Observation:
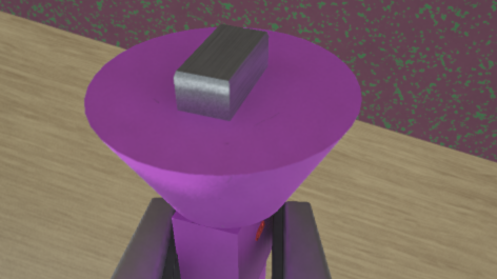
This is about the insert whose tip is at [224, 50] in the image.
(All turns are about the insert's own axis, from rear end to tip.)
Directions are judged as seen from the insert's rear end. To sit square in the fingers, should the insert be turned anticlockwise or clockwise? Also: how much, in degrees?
Clockwise, 17°
